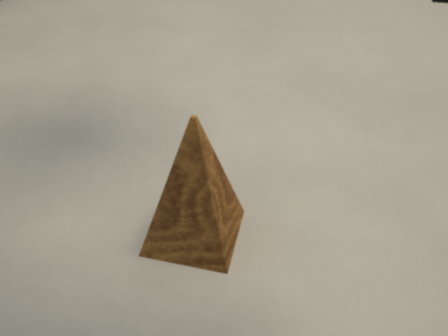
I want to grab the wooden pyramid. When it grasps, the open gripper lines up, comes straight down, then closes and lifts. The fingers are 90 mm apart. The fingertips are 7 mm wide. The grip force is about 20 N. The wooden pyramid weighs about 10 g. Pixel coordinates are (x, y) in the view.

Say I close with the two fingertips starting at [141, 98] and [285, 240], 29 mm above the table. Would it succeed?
No
